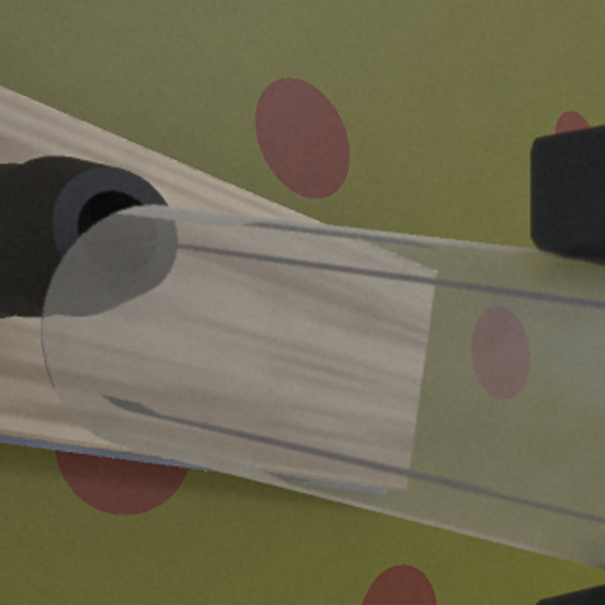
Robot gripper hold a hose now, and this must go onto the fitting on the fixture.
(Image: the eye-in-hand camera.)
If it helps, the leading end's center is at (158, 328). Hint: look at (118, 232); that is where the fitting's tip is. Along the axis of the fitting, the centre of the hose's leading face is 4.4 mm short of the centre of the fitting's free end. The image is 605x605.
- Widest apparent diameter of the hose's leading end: 244 px
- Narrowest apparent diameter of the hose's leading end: 213 px
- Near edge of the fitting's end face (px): (53, 233)
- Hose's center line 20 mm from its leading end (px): (363, 366)
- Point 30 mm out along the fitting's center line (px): (404, 205)
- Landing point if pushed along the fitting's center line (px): (123, 329)
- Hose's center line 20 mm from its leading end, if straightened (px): (344, 325)
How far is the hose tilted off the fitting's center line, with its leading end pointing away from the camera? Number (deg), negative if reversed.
-4.4
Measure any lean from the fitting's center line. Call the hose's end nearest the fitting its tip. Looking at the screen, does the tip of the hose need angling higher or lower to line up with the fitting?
Lower
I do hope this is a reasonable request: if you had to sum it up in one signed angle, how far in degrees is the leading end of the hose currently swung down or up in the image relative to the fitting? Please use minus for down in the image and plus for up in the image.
+8.6°
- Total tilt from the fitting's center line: 9.7°
